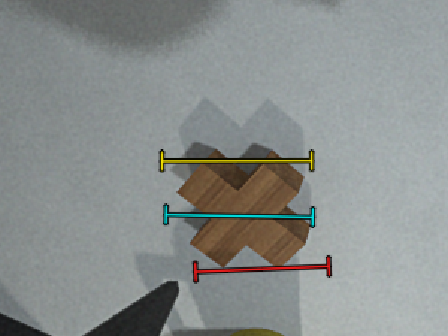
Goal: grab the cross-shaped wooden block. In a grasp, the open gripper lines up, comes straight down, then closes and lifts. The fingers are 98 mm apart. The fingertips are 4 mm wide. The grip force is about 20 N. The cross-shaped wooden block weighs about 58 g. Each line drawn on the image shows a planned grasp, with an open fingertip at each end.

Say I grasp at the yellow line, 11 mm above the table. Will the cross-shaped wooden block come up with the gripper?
No
